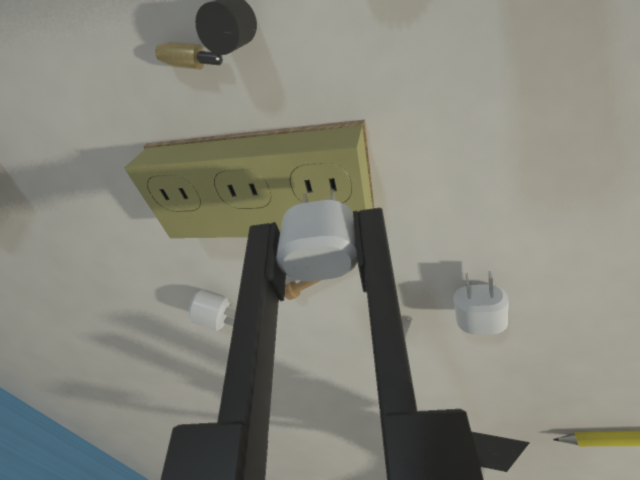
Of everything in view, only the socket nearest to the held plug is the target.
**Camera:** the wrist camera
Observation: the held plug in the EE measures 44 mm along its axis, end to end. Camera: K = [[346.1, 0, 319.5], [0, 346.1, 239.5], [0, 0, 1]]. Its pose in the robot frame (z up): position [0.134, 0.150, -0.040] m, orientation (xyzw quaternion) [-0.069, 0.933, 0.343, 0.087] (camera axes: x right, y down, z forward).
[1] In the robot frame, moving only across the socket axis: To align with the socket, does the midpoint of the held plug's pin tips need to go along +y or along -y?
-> +y
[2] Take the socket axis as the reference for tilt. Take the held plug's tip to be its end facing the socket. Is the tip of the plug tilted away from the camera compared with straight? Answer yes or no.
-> yes
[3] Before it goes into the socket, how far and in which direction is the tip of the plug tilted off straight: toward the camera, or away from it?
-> 5° away from the camera
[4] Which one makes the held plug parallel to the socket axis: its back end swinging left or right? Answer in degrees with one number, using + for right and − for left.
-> -9
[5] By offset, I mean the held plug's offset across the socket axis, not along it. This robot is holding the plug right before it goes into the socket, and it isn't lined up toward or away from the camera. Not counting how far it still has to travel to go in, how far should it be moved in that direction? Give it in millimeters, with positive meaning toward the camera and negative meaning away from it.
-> -3.2 mm
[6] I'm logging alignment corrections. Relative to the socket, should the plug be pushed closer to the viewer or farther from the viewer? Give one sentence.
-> It should be pushed farther from the viewer.
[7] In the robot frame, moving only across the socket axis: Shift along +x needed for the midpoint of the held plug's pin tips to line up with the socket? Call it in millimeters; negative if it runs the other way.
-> 1.8
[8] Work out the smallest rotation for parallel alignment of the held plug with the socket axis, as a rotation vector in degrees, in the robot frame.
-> [-3, 10, -1]
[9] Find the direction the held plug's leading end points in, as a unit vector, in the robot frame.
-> [0.19, -0.03, -0.98]
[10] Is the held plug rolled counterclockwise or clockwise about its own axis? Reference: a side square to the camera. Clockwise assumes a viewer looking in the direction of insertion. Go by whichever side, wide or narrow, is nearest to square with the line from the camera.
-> Counterclockwise
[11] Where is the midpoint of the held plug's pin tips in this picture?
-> x=319, y=196
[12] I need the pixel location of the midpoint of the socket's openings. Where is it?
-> x=320, y=185
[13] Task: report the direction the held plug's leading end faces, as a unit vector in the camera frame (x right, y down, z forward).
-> [0.02, -0.67, 0.74]
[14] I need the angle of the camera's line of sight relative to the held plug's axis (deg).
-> 35
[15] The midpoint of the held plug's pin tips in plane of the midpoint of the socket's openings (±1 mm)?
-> No
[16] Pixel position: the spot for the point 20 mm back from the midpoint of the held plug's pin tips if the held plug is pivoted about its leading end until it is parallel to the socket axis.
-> x=310, y=224
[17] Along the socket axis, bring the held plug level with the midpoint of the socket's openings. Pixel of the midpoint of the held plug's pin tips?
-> x=324, y=181
